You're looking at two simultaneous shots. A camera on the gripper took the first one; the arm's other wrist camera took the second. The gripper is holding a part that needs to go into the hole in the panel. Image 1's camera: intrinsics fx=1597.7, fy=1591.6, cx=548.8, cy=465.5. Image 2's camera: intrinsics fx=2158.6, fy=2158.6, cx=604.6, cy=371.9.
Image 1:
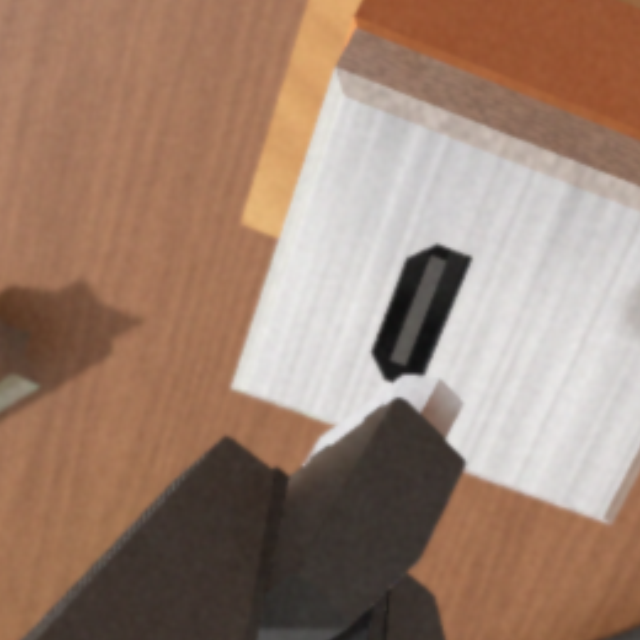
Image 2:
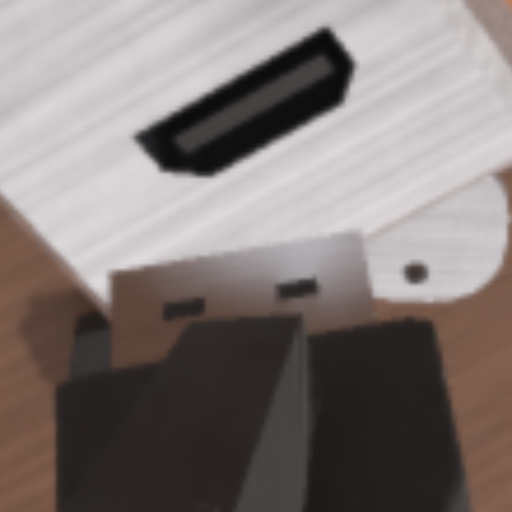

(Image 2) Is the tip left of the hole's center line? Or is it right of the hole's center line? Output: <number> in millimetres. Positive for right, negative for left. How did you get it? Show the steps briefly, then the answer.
Tip at [241, 277], hole at [252, 111]
Gap along the axis ≈ 17.1 mm
Pushed straight in, it lands at [252, 112]
Its miss has a component of 0.2 px right
Scale that way ≈ 16.34 px/mm
Offset = 0.2 / 16.34 = 0.0 mm
Answer: 0.0
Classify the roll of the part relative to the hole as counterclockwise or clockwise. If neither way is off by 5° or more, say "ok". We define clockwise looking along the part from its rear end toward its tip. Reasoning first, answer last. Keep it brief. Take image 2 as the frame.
Across its tip, its midline runs from [116, 298] to [365, 255]
Matched to the hole, that would run from [140, 335] to [345, 217]
So it's rolled about 26° clockwise
Answer: Clockwise
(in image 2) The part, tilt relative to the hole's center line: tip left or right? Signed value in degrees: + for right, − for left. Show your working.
Tip at [241, 277]
10 mm back along its center line: [256, 403]
If it were straight, that would be at [234, 390]
The difference has a component of 23.1 px right
At about 19.27 px/mm, that's 23.1 / 19.27 = 1.2 mm
Its rear end leans asin(1.2 / 10) = 7° that way, so its tip points left
Answer: -7
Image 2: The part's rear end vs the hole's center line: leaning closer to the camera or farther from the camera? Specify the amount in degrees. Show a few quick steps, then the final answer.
If it were straight, the part would be seen about 37° from end-on
It's seen about 42° from end-on
Its rear end leans 42 - 37 = 5° farther from the camera, so its tip points closer to the camera
Answer: 5° farther
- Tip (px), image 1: [383, 425]
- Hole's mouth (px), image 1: [416, 316]
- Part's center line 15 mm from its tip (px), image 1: [316, 540]
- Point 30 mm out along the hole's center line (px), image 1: [353, 527]
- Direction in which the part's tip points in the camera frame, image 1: [0.22, -0.55, 0.81]
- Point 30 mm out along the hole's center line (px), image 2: [231, 425]
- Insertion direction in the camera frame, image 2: [-0.09, -0.63, 0.77]
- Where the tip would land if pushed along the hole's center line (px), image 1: [415, 315]
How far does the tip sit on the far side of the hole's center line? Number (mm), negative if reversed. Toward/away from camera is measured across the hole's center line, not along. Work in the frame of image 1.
0.0
